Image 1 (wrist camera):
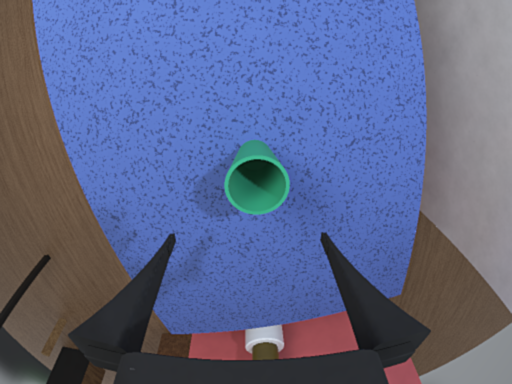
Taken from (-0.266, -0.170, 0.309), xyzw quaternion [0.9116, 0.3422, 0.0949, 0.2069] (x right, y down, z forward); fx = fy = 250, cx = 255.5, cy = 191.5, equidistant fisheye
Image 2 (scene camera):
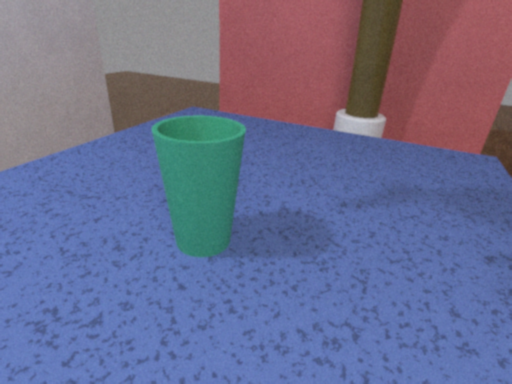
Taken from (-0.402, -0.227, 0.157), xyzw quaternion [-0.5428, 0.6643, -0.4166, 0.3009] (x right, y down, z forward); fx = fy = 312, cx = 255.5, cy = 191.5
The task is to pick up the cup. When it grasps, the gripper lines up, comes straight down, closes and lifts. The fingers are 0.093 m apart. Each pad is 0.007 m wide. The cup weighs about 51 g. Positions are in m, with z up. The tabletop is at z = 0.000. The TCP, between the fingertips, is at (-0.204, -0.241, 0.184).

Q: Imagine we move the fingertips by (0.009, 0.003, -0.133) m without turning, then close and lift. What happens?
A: It's held firmly, and lifts cleanly.

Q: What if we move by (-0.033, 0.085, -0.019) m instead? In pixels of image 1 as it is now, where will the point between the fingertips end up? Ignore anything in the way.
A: (301, 92)

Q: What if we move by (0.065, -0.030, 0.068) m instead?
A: (298, 380)

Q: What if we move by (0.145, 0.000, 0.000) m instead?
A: (366, 313)

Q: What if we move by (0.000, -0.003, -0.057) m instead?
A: (245, 198)

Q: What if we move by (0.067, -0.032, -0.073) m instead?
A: (277, 248)

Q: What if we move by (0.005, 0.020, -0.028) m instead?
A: (272, 199)

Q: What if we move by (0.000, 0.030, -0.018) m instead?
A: (278, 192)

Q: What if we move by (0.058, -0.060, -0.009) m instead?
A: (254, 307)
